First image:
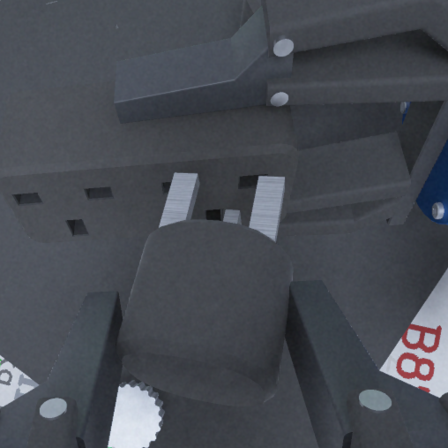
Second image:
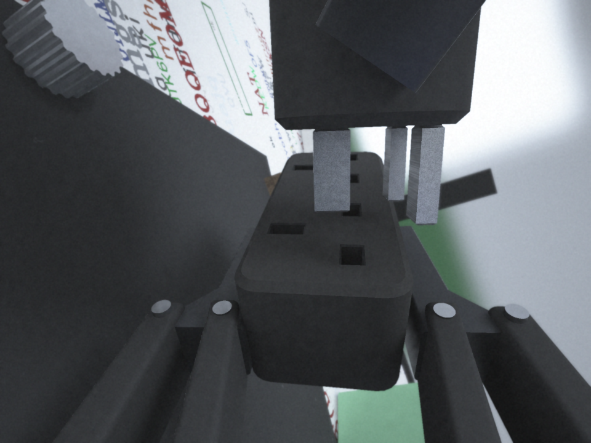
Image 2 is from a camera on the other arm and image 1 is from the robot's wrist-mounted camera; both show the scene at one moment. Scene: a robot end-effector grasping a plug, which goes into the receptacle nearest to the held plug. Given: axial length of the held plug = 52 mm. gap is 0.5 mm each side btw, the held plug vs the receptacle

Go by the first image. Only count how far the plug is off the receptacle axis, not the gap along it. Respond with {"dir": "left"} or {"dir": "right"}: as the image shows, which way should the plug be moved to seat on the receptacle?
{"dir": "left"}
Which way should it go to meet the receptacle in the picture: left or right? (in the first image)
Left
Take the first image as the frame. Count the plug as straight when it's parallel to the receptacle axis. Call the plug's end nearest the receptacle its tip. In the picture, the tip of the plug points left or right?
right
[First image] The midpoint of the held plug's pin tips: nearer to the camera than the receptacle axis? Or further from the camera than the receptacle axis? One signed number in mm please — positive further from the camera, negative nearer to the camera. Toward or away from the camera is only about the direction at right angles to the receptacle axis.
-11.7
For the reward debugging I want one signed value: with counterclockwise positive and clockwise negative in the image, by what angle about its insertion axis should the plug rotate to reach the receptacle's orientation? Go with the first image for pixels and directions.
-6.9°
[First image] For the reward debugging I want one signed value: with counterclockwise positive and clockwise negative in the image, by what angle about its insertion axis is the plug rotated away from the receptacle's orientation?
6.9°
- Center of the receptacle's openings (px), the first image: (213, 204)
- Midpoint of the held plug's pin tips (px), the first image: (231, 201)
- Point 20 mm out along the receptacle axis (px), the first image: (218, 261)
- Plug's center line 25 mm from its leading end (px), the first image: (214, 280)
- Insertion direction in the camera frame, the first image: [0.01, -0.89, 0.46]
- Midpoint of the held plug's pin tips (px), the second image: (363, 210)
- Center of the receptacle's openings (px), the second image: (315, 228)
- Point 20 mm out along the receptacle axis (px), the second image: (312, 155)
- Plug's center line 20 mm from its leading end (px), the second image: (365, 120)
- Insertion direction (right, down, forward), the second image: [0.06, 0.86, 0.50]
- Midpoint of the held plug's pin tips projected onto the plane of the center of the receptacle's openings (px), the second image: (362, 239)
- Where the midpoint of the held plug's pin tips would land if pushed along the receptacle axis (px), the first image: (229, 177)
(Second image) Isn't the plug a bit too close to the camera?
Yes
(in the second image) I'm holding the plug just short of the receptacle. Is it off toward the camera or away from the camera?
It's off toward the camera.
